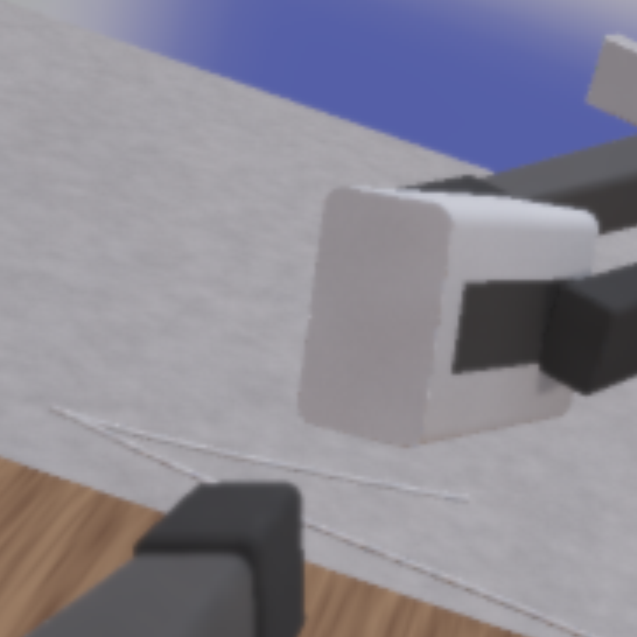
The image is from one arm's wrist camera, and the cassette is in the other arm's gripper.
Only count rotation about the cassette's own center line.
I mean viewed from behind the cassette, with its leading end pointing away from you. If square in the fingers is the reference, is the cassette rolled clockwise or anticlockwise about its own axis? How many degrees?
Clockwise, 15°

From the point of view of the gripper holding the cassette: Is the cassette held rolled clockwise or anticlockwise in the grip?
Clockwise

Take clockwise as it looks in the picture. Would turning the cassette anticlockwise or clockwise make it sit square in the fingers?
Clockwise

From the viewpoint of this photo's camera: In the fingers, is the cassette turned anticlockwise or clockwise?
Anticlockwise
